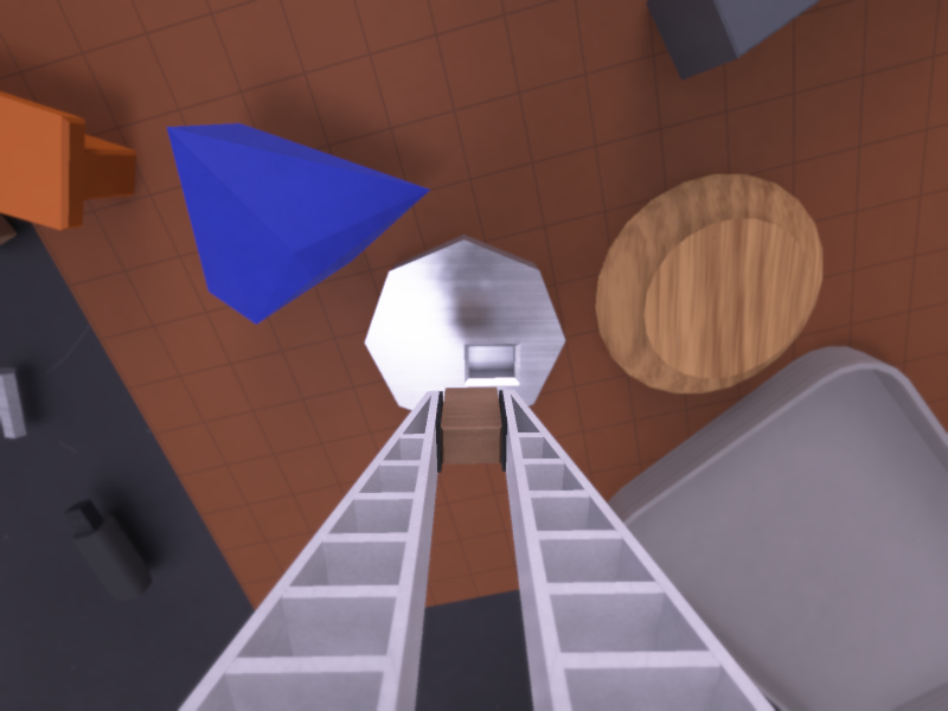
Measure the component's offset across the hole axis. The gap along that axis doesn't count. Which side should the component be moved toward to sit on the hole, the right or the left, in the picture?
right

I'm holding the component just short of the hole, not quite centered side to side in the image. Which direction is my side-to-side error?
Leftward.

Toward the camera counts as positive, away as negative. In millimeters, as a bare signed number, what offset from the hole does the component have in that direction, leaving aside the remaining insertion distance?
3.5
